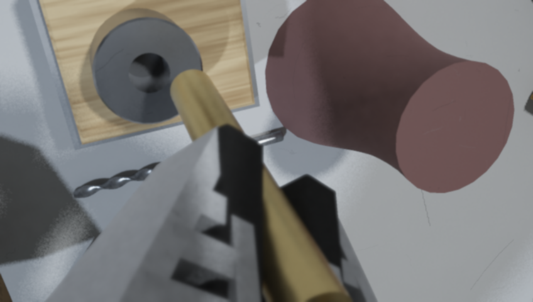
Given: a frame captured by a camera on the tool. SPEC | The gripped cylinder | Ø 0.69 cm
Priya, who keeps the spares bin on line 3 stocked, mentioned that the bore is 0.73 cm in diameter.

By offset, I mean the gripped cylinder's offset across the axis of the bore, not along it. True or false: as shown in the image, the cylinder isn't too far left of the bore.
True
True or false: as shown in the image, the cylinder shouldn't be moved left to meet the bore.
False
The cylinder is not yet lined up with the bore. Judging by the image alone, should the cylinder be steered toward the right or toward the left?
Toward the left
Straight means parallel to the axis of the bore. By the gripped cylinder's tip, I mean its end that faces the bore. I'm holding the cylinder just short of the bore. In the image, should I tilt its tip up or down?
Down
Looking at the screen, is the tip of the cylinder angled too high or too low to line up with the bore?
Too high
